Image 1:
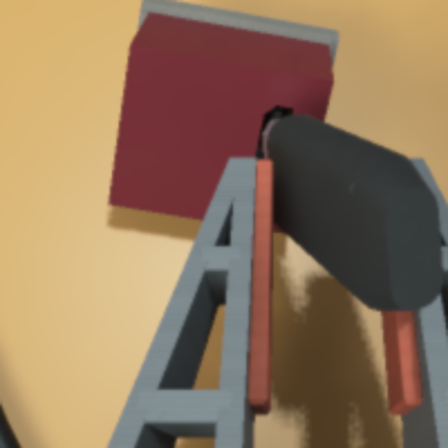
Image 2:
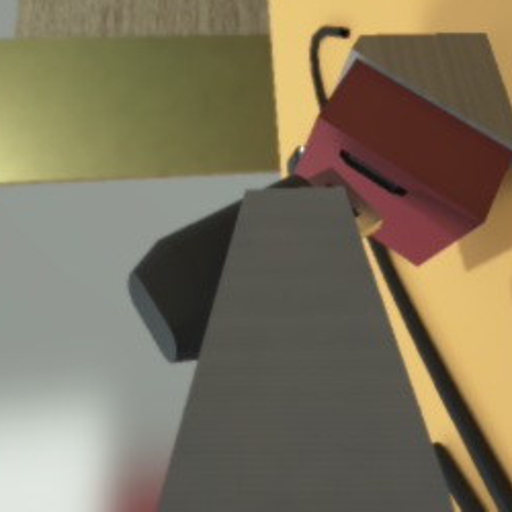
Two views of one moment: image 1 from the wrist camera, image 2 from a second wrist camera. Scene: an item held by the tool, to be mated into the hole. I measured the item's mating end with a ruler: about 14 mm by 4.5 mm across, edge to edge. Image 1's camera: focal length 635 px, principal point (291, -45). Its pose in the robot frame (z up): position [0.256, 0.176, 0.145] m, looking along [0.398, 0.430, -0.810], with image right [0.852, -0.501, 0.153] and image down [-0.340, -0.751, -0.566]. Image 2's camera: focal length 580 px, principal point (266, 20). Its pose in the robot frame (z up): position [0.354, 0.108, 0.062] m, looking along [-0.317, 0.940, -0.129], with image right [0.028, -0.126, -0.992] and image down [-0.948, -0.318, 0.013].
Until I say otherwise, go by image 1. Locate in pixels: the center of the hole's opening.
(272, 140)

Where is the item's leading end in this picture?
(275, 158)

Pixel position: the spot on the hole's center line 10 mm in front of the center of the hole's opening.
(270, 172)

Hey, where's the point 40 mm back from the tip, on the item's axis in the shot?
(397, 236)

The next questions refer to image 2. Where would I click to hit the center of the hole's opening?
(371, 174)

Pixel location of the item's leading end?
(354, 199)

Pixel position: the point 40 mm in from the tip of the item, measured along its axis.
(173, 303)

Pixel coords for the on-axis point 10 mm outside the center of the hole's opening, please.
(347, 216)

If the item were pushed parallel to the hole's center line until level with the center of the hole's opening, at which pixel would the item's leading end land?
(369, 171)

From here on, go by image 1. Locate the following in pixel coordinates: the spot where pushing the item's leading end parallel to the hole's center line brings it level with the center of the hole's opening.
(276, 138)

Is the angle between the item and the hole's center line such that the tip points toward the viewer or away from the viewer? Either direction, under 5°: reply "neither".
Away

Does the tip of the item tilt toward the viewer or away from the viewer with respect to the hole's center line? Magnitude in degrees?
Away, 21°

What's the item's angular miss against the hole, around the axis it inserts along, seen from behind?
11 degrees counterclockwise

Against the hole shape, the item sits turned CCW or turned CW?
CCW

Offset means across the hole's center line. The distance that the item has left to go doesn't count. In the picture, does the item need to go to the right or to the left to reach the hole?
It needs to go to the left.

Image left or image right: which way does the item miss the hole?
Image right

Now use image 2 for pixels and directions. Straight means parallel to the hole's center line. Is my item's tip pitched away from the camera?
Yes.
